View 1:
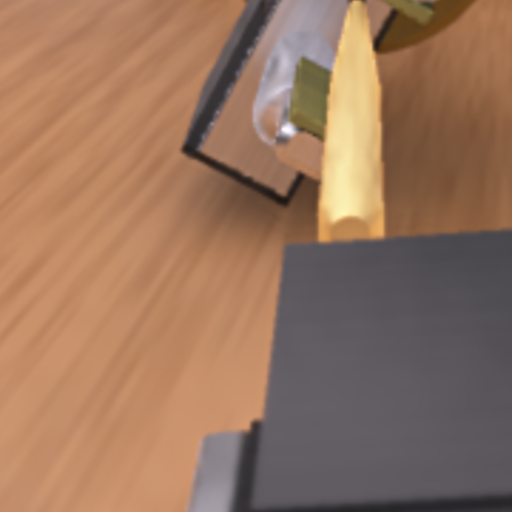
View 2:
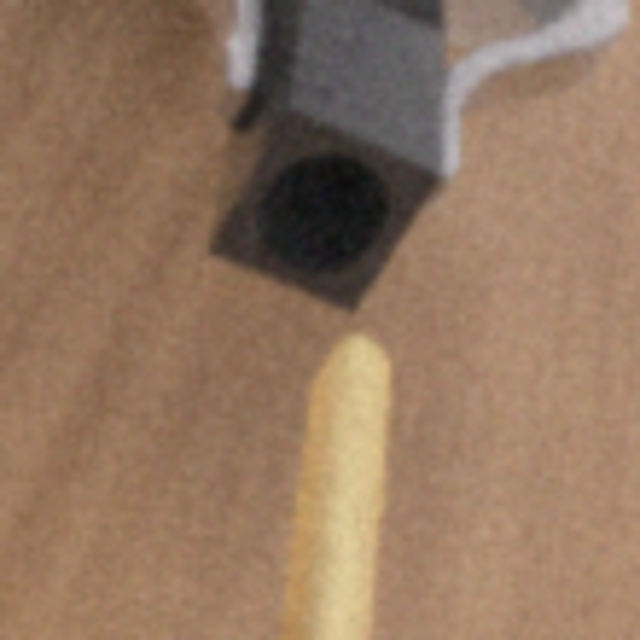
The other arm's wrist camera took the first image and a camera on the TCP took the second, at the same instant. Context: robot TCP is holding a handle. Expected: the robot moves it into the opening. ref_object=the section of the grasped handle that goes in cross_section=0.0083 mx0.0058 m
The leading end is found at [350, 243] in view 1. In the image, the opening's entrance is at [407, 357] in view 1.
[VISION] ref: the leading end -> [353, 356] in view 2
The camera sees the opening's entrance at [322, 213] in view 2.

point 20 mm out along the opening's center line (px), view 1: [401, 256]
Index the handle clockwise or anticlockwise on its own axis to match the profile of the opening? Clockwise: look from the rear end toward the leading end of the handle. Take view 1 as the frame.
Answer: clockwise
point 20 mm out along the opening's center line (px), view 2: [311, 316]
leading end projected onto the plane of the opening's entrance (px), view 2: [363, 230]
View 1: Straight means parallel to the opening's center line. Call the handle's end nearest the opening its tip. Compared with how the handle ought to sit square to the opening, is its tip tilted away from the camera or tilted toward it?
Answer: Toward it
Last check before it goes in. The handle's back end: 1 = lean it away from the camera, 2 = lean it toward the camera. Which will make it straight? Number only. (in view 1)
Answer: 2
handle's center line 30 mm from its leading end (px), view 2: [331, 571]
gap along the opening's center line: 23.7 mm
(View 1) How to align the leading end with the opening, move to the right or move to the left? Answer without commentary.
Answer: right
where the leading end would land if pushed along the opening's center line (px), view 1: [348, 360]
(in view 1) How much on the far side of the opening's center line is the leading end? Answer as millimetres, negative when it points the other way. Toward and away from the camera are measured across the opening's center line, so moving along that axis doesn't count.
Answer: 0.1
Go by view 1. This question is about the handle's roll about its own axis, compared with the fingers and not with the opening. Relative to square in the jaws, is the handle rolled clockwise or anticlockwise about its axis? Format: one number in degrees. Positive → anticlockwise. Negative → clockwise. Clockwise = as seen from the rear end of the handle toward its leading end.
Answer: -30
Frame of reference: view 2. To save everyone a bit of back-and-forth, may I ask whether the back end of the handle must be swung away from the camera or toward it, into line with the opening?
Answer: Toward
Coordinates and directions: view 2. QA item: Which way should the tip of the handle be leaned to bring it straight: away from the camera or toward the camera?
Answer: The tip should be leaned 2° away from the camera.
